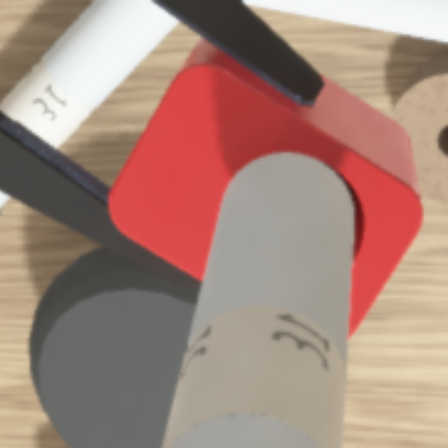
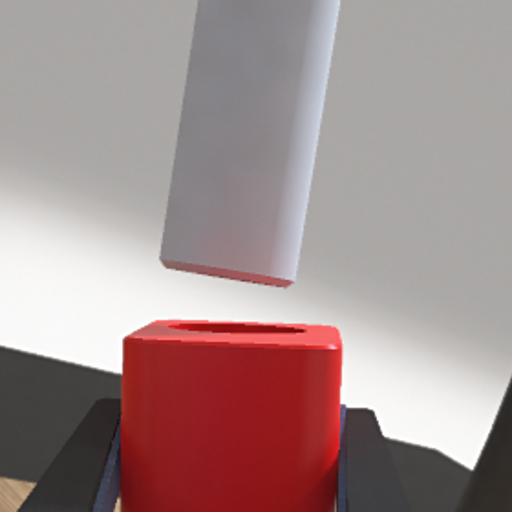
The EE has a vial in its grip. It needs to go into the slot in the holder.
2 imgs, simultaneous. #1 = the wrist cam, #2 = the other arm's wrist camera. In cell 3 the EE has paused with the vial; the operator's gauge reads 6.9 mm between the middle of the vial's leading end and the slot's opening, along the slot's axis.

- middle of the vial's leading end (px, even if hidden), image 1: x=287, y=216
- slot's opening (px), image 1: x=297, y=225
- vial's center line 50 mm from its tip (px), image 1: x=266, y=360
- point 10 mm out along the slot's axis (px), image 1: x=295, y=240
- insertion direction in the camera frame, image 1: [0.02, -0.41, 0.91]
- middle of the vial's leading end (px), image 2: x=225, y=277
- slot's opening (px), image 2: x=237, y=328
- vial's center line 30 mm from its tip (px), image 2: x=261, y=53
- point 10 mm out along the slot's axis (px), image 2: x=239, y=255
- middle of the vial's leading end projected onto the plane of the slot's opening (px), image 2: x=224, y=329
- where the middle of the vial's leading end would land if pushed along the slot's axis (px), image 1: x=289, y=206
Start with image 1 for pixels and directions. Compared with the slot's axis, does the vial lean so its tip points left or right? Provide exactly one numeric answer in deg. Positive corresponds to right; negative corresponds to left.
1
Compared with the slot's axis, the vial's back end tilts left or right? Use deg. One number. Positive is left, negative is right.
1
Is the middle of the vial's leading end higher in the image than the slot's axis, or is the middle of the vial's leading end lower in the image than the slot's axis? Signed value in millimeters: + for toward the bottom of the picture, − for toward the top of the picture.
-2.7
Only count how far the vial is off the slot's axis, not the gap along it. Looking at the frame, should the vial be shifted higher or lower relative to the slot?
Lower
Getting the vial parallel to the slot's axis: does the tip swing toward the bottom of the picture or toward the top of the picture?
down
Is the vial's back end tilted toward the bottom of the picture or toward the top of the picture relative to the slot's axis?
down
